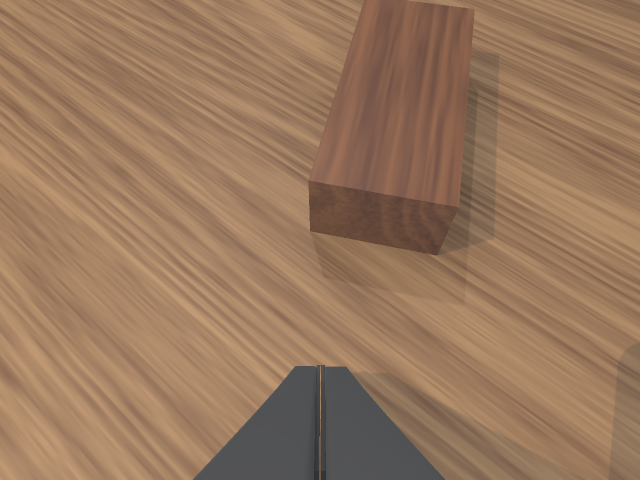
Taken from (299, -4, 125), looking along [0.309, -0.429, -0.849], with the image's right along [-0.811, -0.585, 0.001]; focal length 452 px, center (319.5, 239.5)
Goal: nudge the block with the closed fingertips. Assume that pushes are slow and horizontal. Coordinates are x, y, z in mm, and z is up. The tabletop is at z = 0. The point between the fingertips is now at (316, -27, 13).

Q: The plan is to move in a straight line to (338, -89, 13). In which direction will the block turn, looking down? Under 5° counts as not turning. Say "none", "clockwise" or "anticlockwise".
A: none
